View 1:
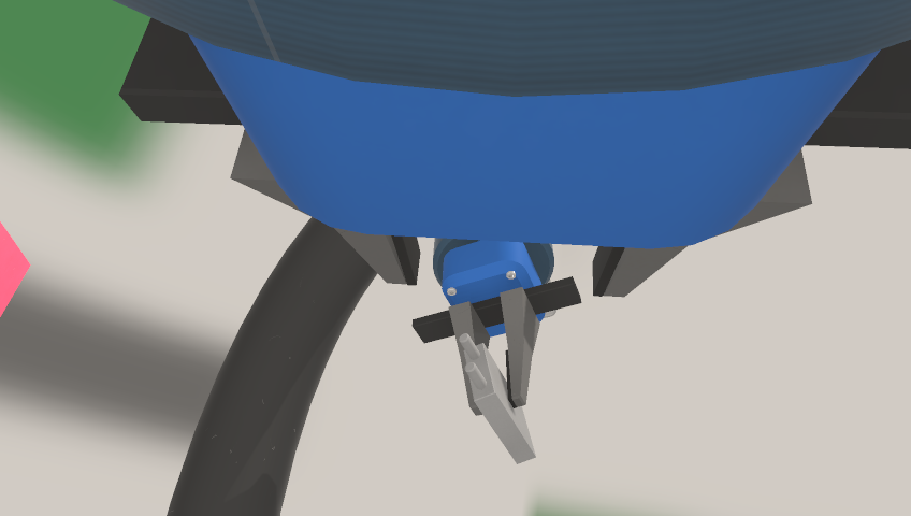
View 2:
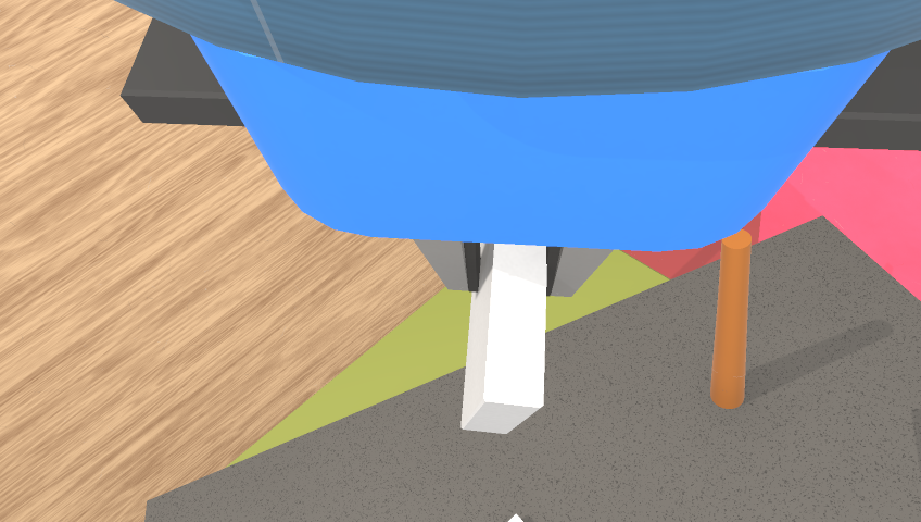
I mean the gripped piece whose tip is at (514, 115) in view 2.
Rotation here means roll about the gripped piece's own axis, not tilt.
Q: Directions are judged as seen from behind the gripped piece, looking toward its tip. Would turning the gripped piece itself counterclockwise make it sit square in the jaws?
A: yes
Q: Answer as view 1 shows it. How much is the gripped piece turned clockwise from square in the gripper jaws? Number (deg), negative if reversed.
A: -10
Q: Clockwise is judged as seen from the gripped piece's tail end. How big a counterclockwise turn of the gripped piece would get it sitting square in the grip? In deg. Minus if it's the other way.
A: 10
